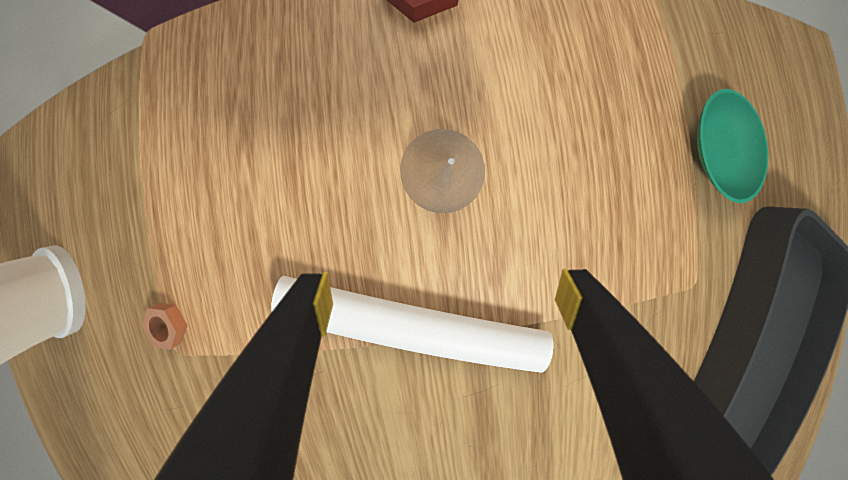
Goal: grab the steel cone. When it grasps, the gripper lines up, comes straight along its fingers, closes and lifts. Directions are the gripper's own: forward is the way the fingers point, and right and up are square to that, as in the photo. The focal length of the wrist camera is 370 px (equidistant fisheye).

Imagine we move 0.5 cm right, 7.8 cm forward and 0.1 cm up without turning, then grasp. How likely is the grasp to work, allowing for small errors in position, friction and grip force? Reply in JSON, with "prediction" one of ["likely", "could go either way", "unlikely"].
{"prediction": "unlikely"}
